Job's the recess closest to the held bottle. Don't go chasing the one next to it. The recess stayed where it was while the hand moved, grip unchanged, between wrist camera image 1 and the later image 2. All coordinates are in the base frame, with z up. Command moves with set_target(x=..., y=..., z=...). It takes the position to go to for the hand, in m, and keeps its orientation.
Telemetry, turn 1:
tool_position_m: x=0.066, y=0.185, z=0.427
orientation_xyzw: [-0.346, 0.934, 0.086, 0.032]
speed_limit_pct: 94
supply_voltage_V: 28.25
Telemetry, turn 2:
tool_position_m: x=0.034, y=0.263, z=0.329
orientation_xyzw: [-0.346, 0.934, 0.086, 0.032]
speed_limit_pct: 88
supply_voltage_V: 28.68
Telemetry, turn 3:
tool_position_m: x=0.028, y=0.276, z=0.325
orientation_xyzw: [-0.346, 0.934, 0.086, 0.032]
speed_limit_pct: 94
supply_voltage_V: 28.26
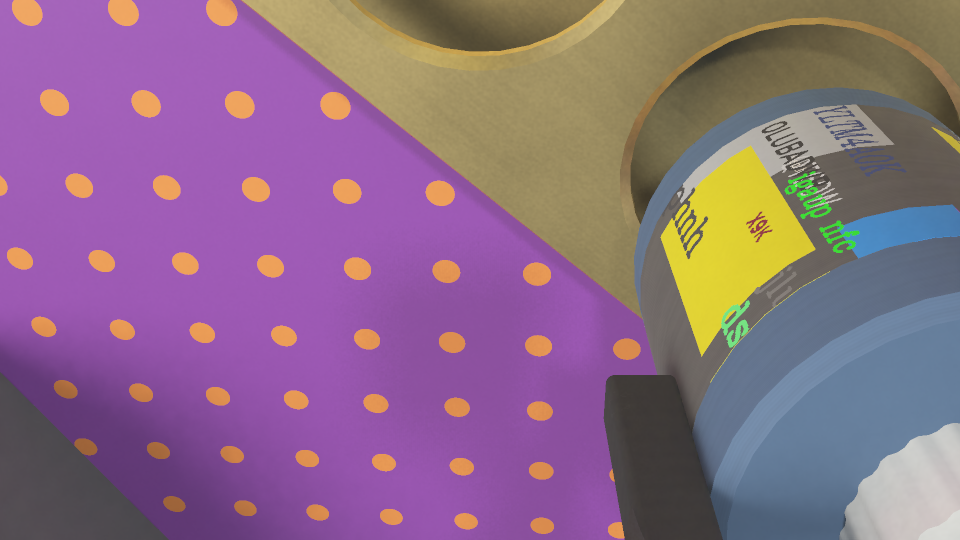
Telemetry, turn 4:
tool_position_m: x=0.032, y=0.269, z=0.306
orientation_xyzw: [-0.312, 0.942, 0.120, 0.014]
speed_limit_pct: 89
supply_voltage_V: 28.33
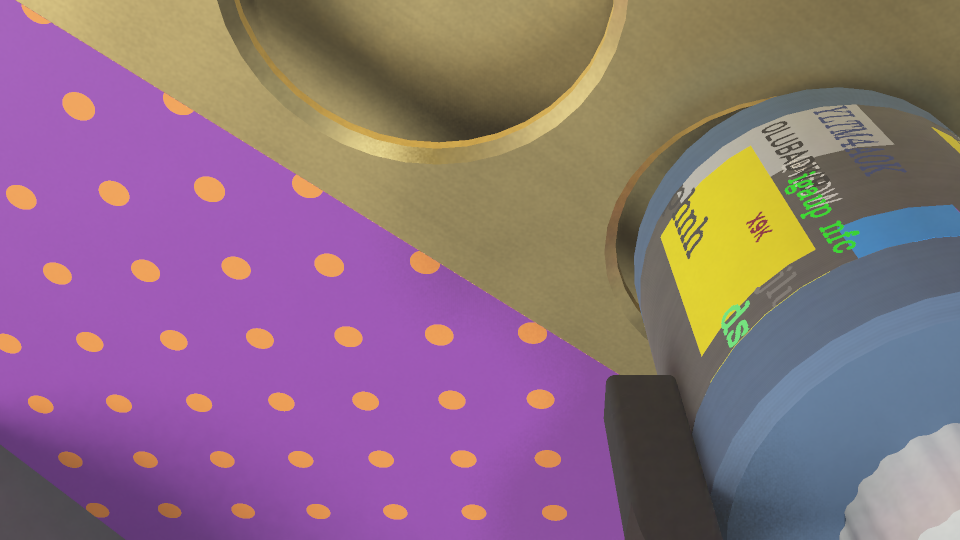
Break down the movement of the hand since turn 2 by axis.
x=-0.002, y=0.006, z=-0.023
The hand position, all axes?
x=0.032, y=0.269, z=0.306
